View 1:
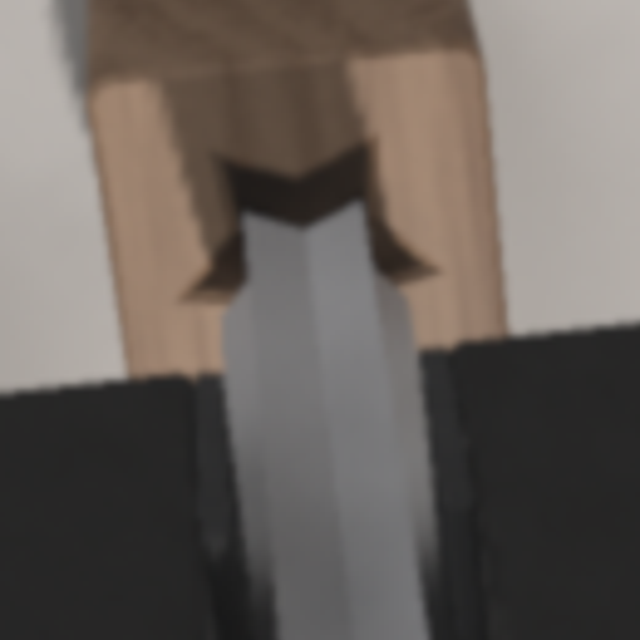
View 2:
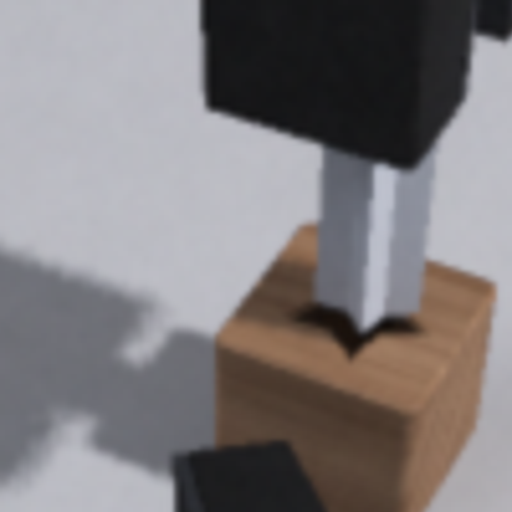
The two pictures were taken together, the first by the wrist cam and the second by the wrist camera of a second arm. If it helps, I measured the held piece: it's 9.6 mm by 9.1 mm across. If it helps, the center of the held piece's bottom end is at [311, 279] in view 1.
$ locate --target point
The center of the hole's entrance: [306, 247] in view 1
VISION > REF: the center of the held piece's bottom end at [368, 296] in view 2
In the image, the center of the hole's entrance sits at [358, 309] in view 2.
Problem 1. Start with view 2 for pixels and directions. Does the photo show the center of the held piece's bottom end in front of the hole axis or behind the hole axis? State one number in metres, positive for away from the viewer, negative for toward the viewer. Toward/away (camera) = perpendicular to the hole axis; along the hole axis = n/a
-0.0003

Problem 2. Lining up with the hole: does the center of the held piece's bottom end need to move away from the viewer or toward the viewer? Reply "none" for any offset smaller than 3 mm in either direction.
none
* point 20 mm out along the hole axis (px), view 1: [328, 431]
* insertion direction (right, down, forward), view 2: [0.00, 0.65, 0.76]

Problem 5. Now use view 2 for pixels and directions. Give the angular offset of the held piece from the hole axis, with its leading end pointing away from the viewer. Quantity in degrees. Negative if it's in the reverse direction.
0
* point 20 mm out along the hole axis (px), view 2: [371, 129]
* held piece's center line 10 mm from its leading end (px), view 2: [375, 209]
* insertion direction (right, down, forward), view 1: [-0.16, -0.50, 0.85]
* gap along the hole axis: 0.0020 m
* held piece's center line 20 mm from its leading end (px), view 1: [333, 469]
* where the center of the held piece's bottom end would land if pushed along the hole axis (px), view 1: [309, 263]
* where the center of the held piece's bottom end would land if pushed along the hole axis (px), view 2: [367, 312]

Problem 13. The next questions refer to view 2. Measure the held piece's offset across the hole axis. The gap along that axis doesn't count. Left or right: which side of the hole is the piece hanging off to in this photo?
right

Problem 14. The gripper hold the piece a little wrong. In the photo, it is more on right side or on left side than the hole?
Right side

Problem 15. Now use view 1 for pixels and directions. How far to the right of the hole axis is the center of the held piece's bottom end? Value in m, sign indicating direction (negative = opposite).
0.0000
